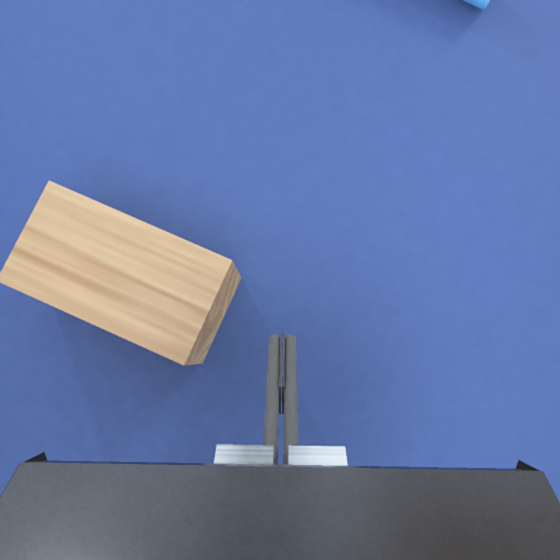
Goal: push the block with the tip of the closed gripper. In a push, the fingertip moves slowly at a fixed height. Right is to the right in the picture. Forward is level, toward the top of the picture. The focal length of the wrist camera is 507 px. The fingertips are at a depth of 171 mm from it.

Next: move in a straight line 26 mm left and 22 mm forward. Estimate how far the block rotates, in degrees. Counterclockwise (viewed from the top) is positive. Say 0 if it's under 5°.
7

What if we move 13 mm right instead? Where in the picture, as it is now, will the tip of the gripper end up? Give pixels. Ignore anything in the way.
(321, 346)
